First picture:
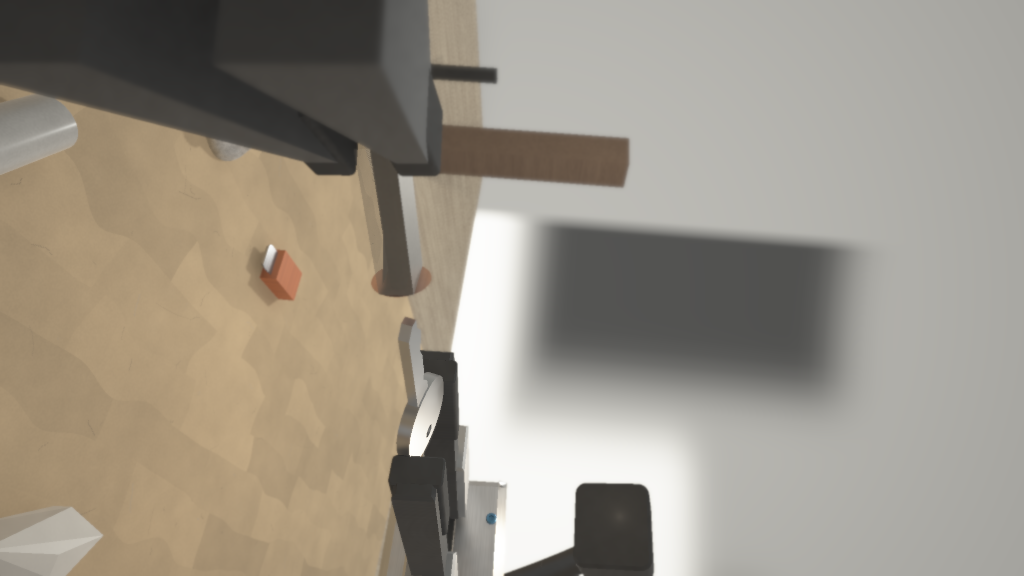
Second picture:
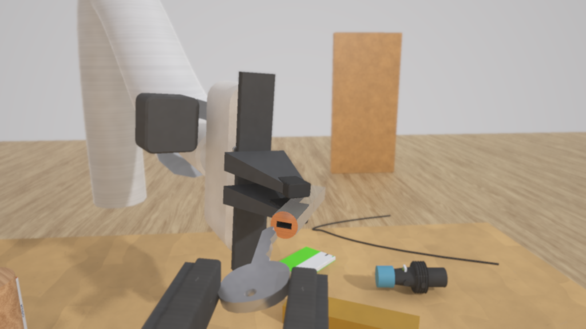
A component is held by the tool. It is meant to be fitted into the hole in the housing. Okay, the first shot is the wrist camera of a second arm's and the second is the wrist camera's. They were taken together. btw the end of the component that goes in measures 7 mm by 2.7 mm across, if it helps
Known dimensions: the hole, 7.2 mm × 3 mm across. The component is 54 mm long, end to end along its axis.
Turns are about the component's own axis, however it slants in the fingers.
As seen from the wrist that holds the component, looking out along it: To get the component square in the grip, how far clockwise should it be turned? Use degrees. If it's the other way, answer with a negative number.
15
